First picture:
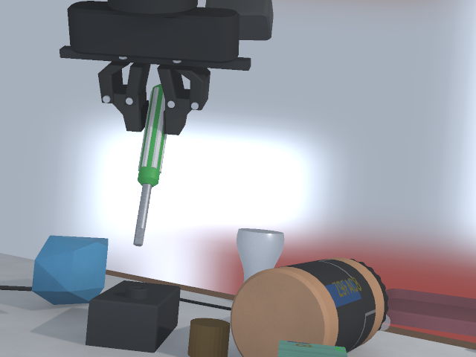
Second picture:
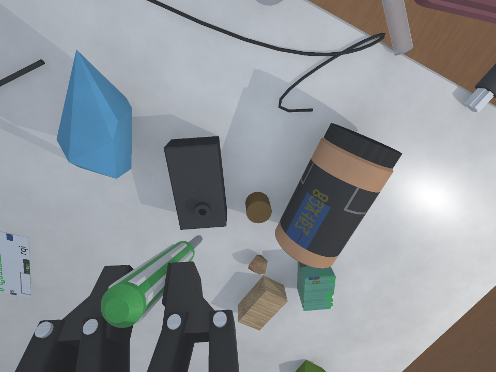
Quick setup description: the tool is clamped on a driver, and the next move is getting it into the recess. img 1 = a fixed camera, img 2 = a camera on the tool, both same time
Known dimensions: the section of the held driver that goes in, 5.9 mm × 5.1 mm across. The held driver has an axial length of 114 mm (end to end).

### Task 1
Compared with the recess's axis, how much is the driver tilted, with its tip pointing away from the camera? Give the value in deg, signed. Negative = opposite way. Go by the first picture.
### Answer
-26

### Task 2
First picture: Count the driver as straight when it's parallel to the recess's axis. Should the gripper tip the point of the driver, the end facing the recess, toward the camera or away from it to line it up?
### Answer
Away from it

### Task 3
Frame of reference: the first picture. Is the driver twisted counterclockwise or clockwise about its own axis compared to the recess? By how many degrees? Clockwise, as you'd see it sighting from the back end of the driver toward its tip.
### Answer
Unclear from this view: probably between 24 deg clockwise and 13 deg counterclockwise. I'd look again from closer, or from another side.

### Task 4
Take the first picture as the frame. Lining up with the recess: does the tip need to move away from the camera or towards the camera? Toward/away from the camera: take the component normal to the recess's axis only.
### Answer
away

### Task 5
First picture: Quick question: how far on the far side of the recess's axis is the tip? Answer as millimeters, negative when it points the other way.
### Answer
-6.9

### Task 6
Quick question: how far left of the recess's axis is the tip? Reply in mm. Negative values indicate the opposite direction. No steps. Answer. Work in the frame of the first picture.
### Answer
1.7

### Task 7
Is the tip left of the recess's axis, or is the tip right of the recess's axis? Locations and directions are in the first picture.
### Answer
left

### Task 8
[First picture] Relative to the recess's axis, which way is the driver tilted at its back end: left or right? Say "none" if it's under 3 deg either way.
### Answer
right
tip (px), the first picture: (137, 245)
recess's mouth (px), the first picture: (136, 287)
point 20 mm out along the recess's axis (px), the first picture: (139, 255)
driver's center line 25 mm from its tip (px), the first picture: (143, 207)
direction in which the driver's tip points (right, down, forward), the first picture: [-0.09, 0.89, -0.44]
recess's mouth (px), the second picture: (202, 212)
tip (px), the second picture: (199, 238)
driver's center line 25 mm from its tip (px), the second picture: (190, 245)
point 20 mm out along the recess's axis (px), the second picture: (199, 225)
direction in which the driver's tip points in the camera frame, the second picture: [0.02, 0.02, 1.00]
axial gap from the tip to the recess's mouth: 26.9 mm
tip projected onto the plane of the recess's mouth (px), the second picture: (203, 219)
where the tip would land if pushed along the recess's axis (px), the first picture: (134, 289)
